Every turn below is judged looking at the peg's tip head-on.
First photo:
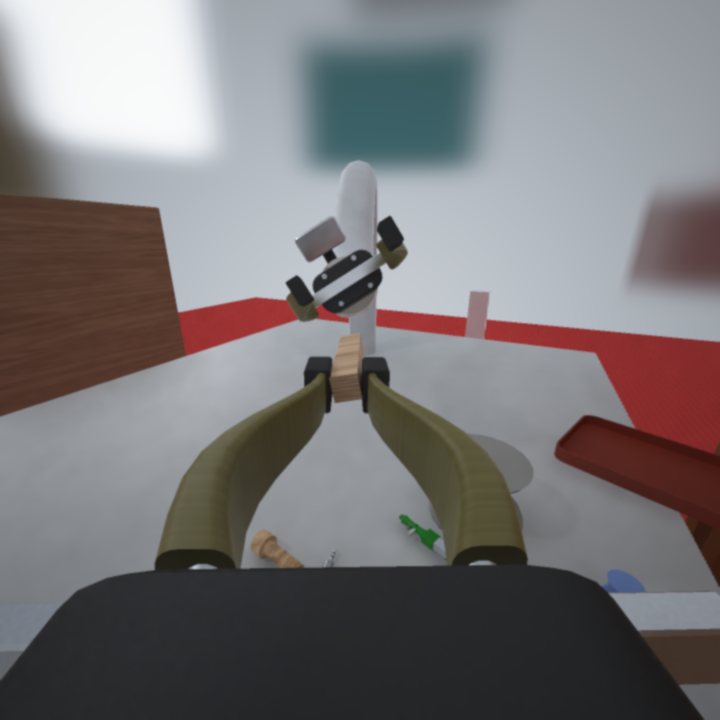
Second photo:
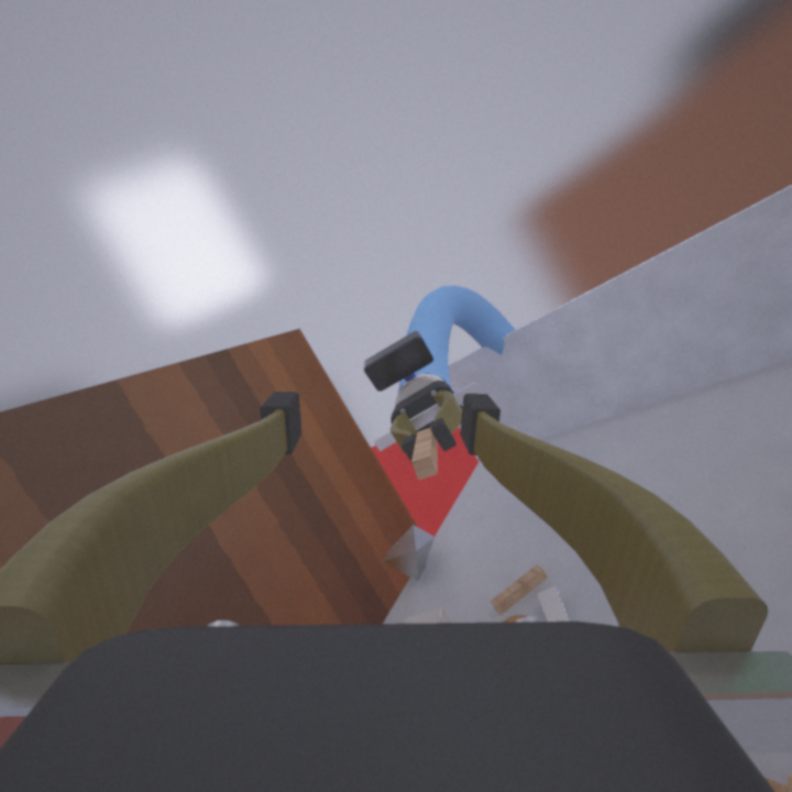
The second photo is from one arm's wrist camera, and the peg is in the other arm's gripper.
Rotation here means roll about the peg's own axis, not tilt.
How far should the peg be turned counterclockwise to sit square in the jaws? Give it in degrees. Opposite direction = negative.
11
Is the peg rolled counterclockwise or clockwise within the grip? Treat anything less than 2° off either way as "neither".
Clockwise
